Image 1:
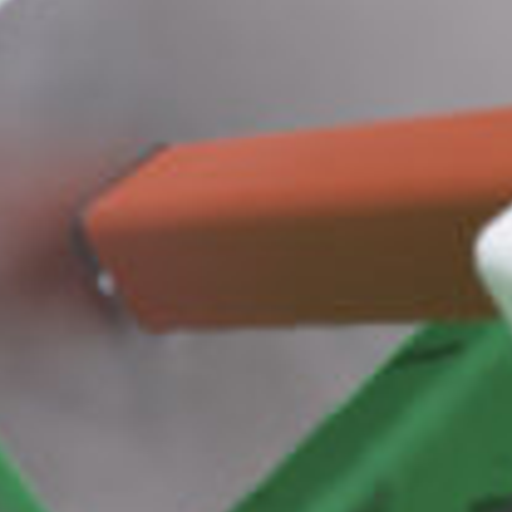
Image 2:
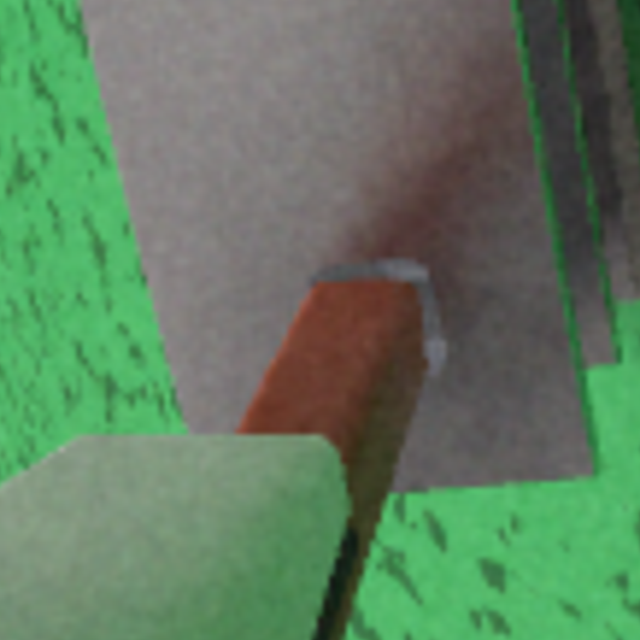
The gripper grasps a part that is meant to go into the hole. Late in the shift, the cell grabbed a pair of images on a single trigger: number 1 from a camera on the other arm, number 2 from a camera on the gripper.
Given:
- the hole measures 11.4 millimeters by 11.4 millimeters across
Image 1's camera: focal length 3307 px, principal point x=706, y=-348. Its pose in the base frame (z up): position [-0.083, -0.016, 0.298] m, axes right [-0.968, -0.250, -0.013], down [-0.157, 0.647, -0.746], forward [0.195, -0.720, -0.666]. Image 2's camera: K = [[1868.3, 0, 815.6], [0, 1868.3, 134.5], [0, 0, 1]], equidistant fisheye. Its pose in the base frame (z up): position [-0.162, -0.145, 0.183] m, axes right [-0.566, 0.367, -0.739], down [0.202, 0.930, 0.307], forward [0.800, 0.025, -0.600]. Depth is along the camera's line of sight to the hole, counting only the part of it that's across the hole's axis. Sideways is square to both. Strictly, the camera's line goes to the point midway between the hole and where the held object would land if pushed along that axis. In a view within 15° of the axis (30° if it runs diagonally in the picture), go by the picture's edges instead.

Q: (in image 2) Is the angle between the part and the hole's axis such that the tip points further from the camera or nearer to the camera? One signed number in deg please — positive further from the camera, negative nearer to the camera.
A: +5

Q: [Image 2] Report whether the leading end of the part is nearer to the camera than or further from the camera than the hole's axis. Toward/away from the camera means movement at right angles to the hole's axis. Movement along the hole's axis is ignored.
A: Further

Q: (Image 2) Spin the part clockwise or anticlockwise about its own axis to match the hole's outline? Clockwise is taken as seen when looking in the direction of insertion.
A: Anticlockwise

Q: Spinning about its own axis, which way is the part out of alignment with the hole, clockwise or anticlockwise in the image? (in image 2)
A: It's out clockwise.
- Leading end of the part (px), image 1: x=162, y=239
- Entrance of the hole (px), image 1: x=170, y=242
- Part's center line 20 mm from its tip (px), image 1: x=335, y=225
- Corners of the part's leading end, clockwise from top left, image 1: x=71, y=218, x=180, y=134, x=250, y=259, x=144, y=346
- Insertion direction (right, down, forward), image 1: [-0.58, 0.19, 0.79]
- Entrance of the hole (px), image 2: x=376, y=322
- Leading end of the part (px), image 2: x=367, y=332
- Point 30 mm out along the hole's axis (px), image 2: x=294, y=503
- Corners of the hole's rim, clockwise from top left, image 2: x=300, y=268, x=427, y=256, x=452, y=375, x=327, y=386
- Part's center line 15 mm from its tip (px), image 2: x=338, y=403
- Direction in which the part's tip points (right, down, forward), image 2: [-0.07, -0.27, 0.96]
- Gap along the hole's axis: 0.7 mm
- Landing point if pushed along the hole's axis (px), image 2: x=369, y=329
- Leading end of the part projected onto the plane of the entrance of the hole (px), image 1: x=157, y=239
